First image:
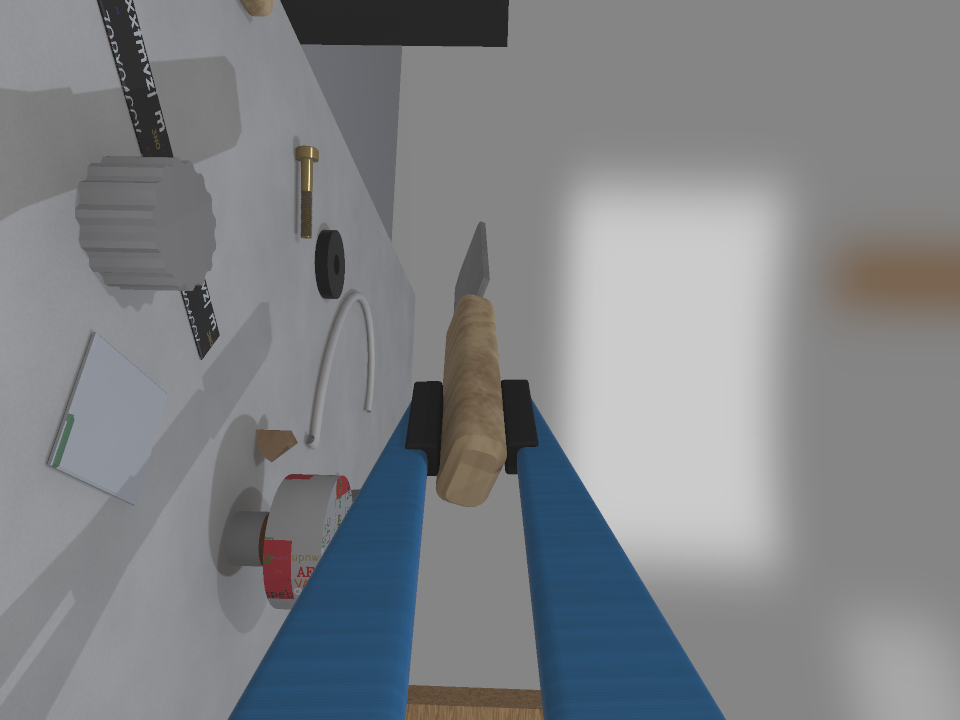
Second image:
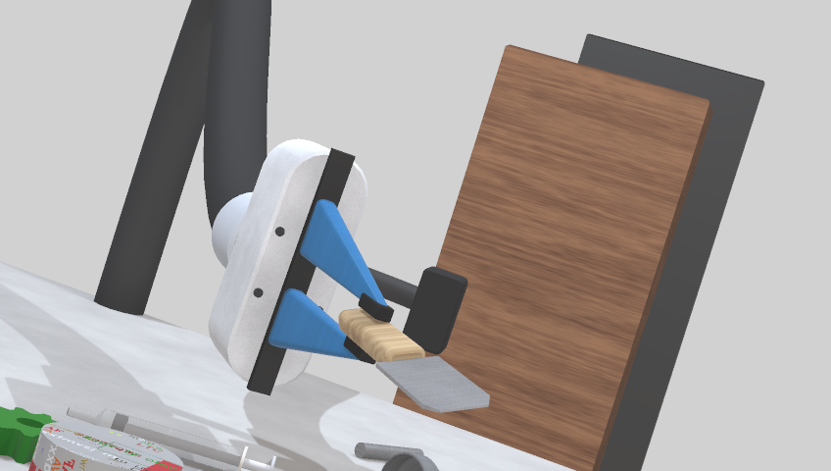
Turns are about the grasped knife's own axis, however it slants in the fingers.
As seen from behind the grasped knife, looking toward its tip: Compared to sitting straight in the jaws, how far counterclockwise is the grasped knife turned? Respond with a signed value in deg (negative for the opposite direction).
-21.4

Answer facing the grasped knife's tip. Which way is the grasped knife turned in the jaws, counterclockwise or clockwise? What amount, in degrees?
Counterclockwise, 21.4°

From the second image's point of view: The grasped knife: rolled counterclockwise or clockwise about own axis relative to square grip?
Counterclockwise
